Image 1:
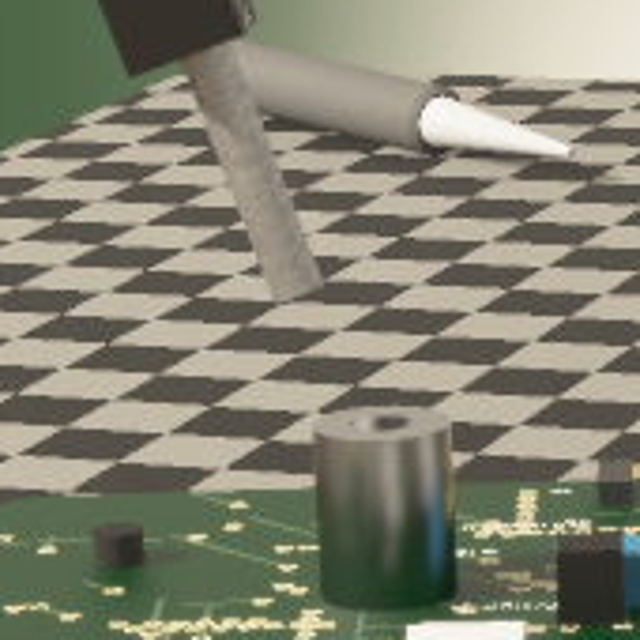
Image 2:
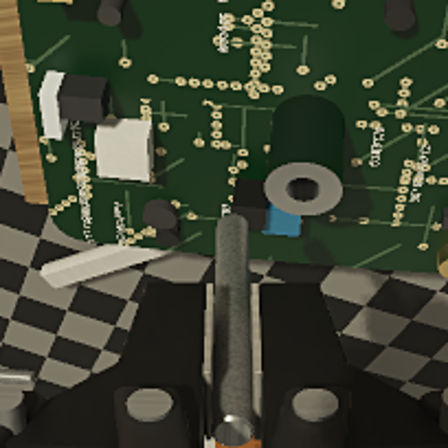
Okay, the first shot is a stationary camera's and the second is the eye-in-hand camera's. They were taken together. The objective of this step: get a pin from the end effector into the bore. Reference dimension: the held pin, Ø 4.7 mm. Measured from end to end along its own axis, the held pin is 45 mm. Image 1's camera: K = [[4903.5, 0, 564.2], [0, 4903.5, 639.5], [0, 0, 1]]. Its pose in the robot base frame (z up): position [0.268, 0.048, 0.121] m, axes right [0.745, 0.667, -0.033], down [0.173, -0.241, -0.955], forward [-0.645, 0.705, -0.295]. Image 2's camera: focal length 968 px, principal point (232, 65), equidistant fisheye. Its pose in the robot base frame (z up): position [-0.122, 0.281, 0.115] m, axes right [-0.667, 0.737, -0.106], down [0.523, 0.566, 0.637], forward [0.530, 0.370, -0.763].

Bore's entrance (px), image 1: (381, 423)
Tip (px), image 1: (300, 297)
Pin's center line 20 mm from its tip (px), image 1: (218, 85)
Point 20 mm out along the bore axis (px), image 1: (372, 208)
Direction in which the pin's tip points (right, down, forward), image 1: [0.35, 0.92, 0.18]
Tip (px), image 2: (232, 226)
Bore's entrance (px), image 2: (303, 189)
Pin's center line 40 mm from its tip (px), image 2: (232, 406)
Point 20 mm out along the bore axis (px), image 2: (295, 287)
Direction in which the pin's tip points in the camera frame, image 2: [0.00, -0.36, 0.93]
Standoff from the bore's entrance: 14 mm
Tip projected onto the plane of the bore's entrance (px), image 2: (242, 158)
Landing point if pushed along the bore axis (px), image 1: (308, 453)
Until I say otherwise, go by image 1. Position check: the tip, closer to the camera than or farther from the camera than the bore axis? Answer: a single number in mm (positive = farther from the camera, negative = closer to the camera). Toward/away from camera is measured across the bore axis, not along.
-10
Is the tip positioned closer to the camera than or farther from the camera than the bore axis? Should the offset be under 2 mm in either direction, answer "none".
Closer
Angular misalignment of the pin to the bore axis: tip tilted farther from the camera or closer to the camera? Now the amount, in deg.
Closer, 7°
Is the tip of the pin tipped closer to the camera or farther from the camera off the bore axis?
Closer
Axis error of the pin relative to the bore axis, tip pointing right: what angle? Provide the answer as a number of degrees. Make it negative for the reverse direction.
18
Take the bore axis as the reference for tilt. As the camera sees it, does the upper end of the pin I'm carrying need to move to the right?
Yes
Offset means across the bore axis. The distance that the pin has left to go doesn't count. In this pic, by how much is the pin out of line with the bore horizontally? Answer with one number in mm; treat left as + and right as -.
+7 mm
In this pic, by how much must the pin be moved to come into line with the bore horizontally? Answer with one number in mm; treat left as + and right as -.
-7 mm
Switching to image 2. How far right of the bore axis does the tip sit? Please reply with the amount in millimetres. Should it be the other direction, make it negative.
-10
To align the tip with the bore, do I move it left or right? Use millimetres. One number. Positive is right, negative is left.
10
